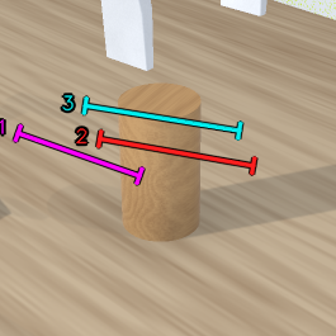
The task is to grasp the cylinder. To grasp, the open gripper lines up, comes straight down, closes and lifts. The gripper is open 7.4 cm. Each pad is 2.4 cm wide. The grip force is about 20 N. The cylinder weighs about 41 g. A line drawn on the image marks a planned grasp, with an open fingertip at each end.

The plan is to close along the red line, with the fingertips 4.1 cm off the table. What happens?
It's held firmly, and lifts cleanly.
